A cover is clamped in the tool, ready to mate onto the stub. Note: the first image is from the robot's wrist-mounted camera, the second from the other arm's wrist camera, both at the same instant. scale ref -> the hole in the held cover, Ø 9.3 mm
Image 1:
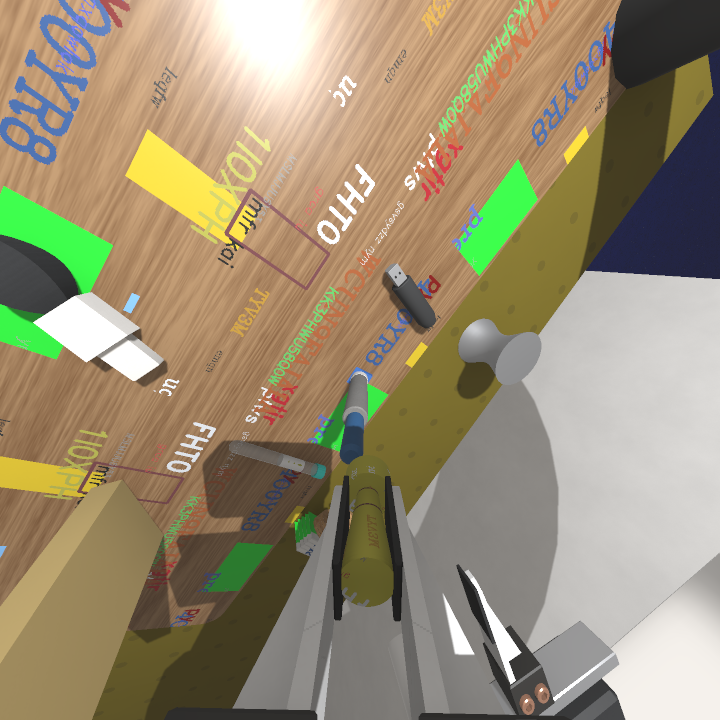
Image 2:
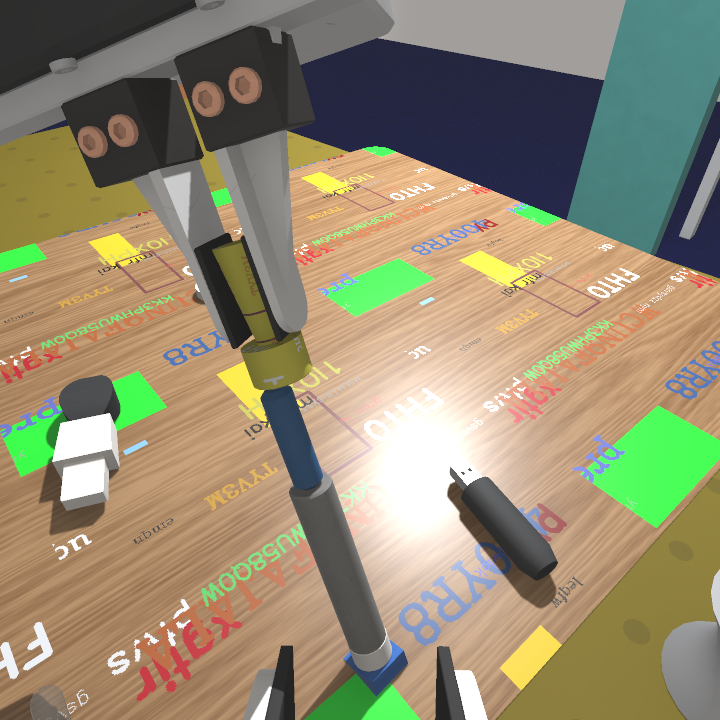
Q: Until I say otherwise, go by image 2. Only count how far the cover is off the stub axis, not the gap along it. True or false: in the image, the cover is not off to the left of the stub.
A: True

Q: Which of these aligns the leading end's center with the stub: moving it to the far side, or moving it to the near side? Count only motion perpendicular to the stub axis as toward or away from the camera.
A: far side

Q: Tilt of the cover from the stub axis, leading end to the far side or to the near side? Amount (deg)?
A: near side, 3 degrees

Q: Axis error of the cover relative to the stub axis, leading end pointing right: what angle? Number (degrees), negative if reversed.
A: -1
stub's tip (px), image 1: (351, 457)
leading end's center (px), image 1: (368, 475)
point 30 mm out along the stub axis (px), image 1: (342, 536)
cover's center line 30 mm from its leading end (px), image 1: (367, 565)
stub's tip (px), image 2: (274, 388)
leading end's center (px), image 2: (283, 376)
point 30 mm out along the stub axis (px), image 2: (232, 276)
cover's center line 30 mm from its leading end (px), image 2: (241, 256)
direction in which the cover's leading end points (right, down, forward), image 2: [0.27, 0.91, 0.32]
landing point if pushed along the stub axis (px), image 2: (289, 392)
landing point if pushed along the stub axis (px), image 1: (367, 466)

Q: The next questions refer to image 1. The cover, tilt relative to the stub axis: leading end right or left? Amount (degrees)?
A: right, 1 degree
